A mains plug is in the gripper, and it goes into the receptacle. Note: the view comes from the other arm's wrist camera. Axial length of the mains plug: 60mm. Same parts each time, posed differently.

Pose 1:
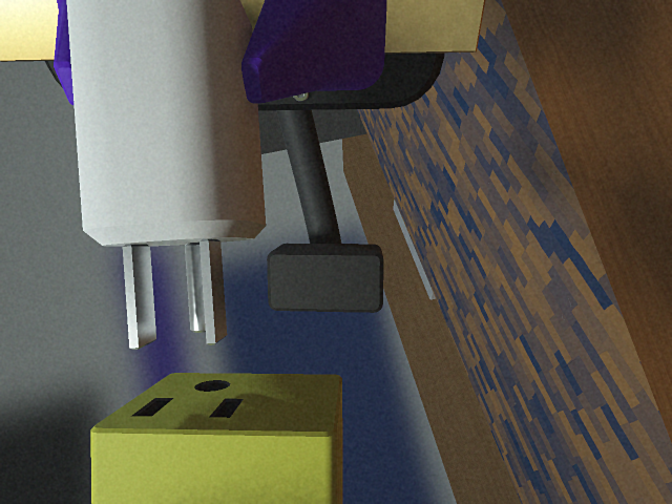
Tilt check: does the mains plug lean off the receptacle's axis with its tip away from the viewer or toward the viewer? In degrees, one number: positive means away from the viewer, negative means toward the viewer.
-1
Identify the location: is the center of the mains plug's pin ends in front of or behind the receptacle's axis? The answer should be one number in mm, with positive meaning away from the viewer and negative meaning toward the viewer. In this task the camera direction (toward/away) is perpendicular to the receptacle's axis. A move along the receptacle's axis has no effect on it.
0.6
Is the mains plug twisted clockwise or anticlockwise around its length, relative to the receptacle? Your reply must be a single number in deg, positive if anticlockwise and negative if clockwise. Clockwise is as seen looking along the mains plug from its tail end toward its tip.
1
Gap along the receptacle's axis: 10.8 mm

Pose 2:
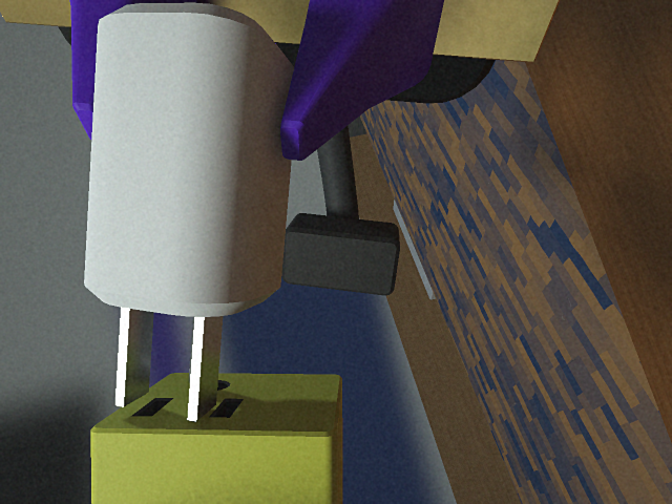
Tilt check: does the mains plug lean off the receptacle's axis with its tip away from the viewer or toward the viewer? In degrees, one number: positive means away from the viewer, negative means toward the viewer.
5
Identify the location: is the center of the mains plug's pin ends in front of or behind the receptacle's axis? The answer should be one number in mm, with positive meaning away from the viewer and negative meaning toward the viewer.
-1.9
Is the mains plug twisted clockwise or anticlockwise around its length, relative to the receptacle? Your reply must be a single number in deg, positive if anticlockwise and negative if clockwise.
-9
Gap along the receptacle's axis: 1.2 mm

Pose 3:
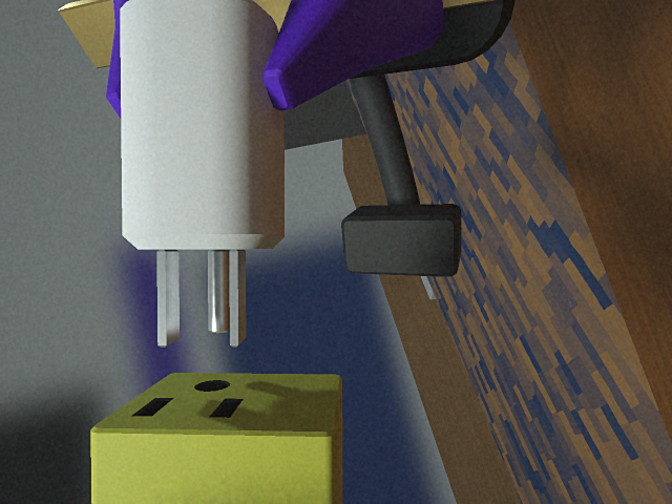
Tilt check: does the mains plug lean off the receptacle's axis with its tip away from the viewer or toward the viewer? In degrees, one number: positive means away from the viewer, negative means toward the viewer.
0
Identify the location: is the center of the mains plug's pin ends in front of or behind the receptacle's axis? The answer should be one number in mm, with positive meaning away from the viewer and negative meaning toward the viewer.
5.6
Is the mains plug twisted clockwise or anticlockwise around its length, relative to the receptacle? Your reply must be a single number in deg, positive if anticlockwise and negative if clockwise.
3
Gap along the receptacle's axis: 9.5 mm

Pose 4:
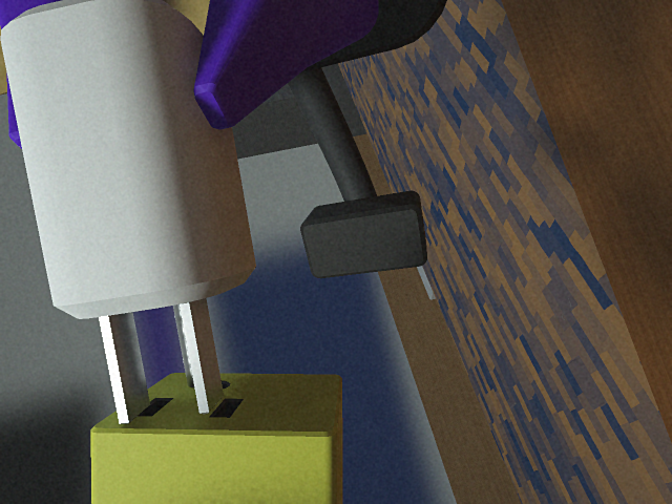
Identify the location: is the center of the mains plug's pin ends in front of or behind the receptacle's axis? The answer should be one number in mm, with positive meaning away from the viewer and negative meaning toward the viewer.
-4.6
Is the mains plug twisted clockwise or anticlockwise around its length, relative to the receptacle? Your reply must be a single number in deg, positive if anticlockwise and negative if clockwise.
-2
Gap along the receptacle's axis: 1.6 mm
